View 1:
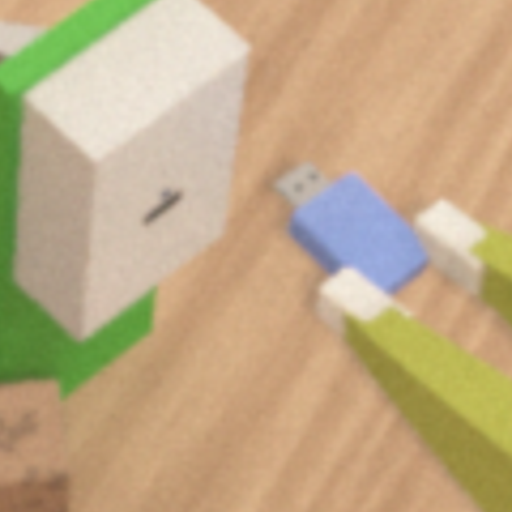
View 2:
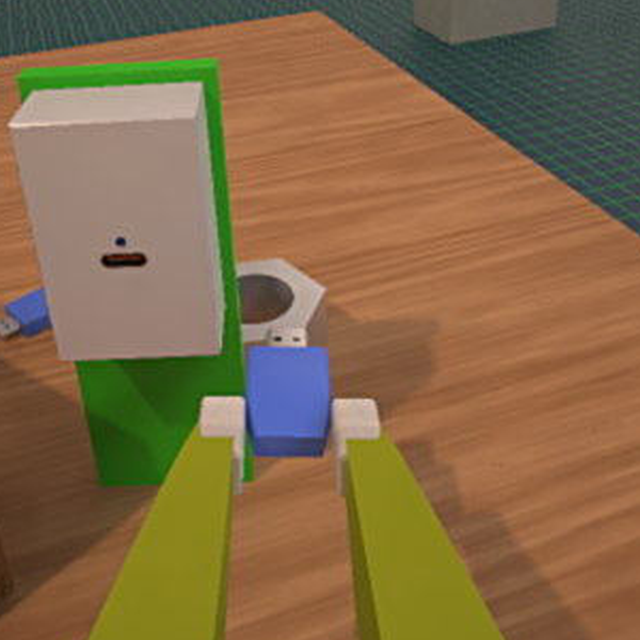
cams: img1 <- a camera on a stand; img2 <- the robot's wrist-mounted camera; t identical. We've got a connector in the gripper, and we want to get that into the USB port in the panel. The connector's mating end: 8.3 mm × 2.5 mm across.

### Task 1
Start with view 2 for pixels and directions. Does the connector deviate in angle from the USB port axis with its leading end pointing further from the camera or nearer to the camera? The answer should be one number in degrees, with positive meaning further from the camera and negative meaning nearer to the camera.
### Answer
-4
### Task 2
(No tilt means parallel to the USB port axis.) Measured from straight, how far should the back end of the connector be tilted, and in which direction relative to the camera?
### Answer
4°, toward the camera
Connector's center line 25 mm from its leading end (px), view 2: (288, 434)
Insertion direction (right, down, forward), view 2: [0.01, -0.42, 0.91]
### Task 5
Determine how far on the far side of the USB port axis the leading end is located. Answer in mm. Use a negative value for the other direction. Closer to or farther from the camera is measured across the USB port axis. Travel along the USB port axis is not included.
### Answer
12
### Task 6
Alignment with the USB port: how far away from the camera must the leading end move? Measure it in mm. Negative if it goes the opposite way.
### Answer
-12
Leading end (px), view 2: (286, 332)
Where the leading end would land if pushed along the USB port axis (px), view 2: (286, 328)
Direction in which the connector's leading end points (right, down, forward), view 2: [0.02, -0.49, 0.87]
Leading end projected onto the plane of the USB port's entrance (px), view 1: (286, 169)
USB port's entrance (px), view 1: (162, 207)
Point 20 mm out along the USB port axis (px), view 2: (104, 327)
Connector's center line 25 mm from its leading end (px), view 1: (391, 272)
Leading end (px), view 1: (291, 173)
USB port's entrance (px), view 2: (123, 260)
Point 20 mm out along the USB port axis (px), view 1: (246, 285)
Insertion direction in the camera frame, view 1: [-0.67, -0.65, 0.35]
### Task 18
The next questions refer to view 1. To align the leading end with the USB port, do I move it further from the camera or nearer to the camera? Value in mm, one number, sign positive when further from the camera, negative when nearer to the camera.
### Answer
-30
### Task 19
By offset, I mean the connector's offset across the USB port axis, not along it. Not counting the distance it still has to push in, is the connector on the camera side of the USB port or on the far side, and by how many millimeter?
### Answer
On the far side, 30 mm.
